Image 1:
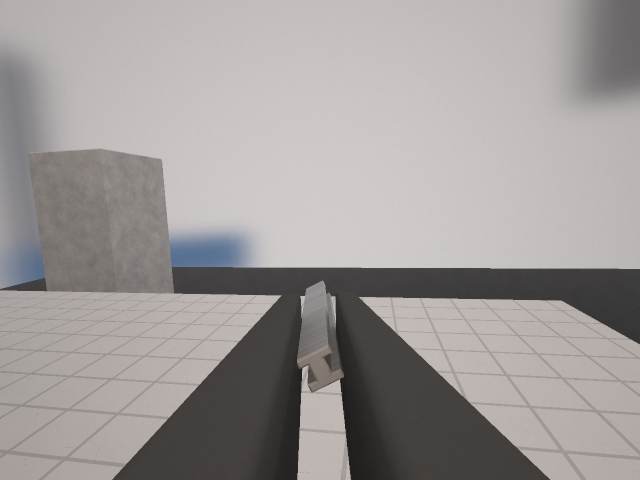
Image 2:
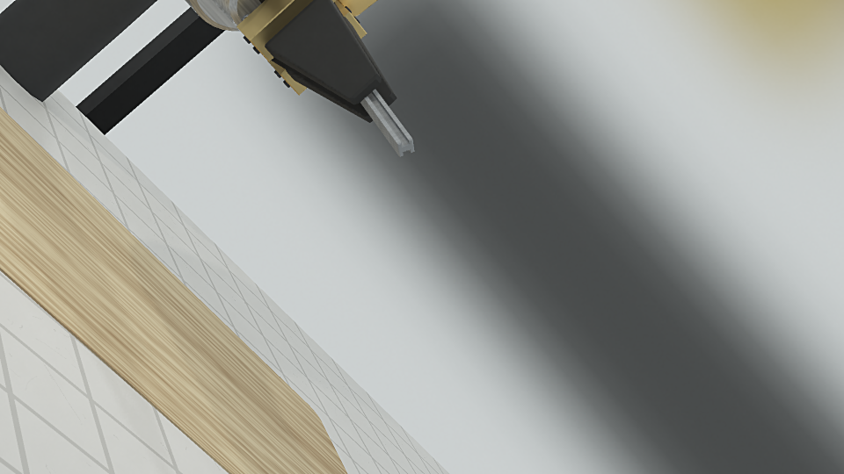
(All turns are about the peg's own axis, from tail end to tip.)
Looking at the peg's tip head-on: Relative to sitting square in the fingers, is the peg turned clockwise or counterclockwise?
Clockwise
